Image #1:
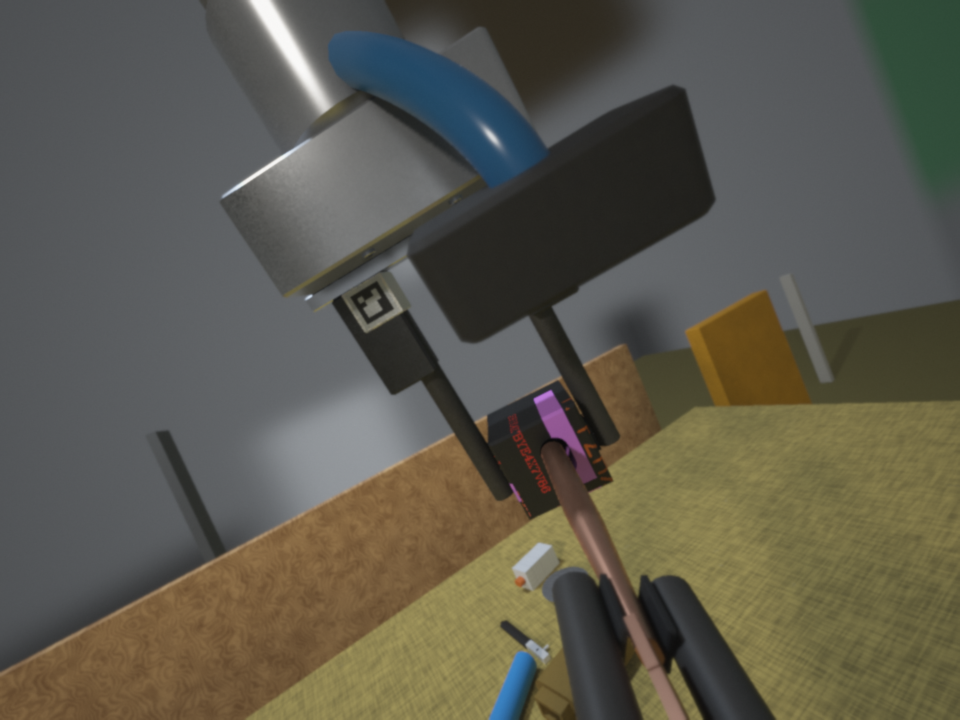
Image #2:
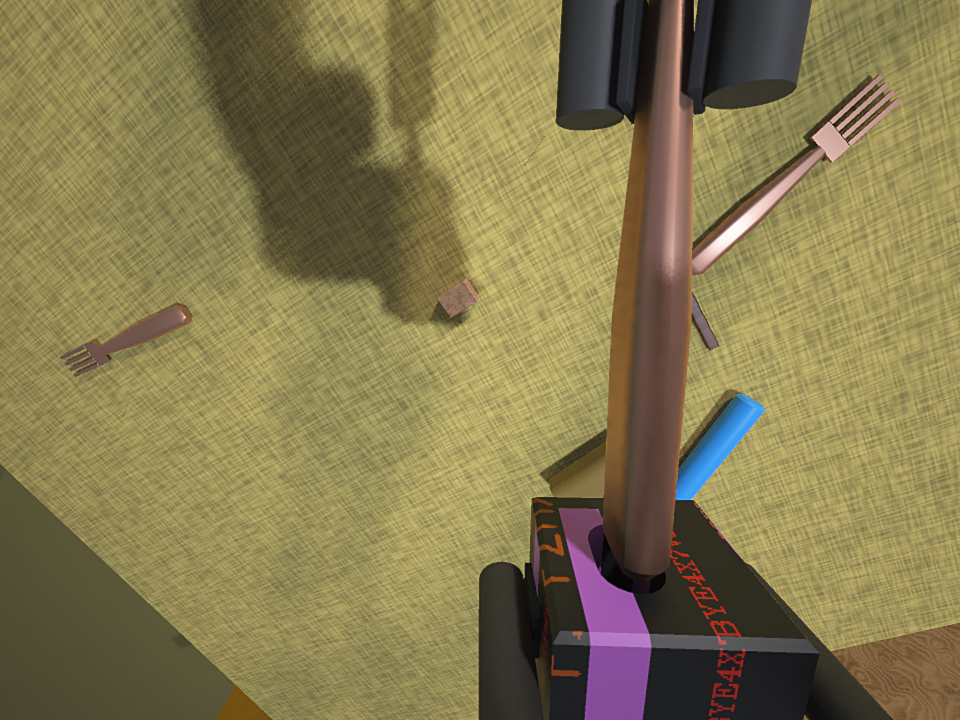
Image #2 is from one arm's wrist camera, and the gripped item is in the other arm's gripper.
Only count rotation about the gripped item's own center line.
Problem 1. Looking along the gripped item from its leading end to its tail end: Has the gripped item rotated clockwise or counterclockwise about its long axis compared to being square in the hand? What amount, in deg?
Clockwise, 30 degrees
